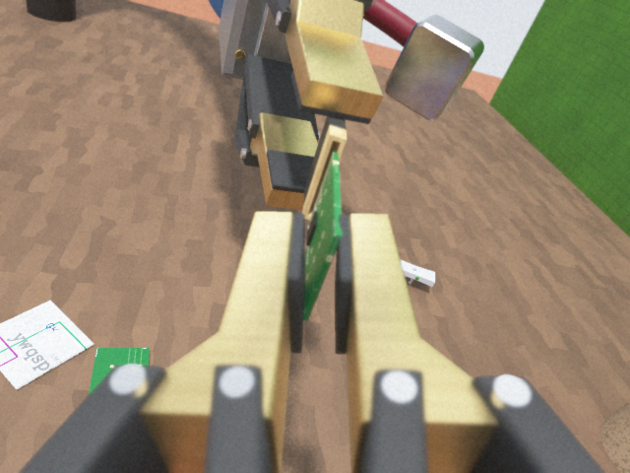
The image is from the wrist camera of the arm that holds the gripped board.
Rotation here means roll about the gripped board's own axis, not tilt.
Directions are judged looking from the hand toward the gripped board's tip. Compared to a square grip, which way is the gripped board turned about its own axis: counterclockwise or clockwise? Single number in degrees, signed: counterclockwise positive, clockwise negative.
-16
